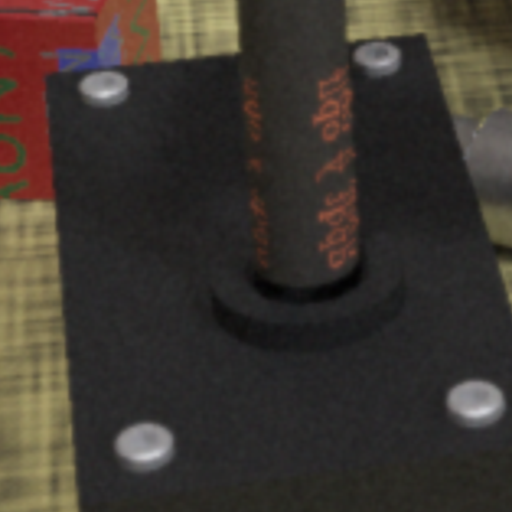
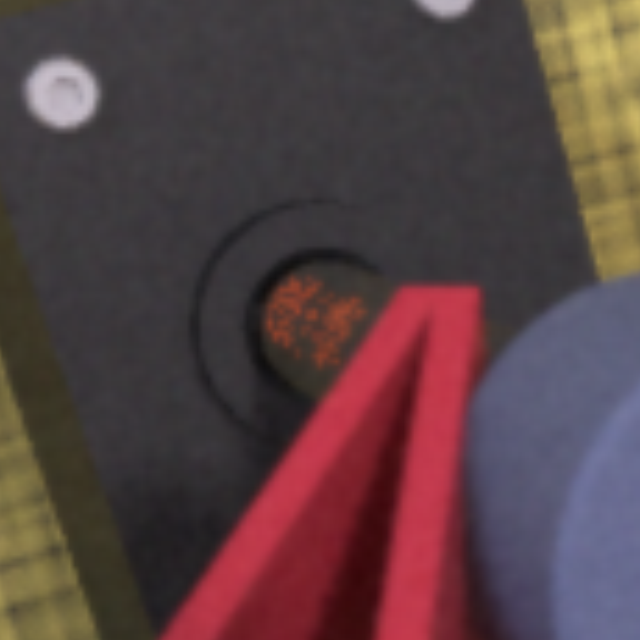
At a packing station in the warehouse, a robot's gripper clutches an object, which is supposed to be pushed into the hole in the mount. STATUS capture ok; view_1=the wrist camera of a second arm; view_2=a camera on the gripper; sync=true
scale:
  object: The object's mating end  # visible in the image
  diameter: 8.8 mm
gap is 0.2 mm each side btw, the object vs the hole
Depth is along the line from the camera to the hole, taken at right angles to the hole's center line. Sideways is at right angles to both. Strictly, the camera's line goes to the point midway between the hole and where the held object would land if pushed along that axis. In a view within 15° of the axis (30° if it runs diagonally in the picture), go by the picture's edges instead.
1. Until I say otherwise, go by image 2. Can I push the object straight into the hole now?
Yes. It's lined up and straight, so slide it straight in.
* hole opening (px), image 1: (307, 269)
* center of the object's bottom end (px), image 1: (306, 257)
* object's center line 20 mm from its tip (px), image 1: (293, 49)
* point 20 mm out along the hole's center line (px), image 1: (294, 61)
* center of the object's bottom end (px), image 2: (327, 327)
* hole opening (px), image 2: (322, 326)
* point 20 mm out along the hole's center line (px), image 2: (409, 369)
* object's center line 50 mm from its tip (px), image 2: (593, 462)
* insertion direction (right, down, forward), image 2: [-0.41, -0.18, 0.89]
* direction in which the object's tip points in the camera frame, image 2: [-0.40, -0.18, 0.90]
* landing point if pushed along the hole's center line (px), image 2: (323, 325)
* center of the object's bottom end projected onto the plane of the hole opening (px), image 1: (306, 269)
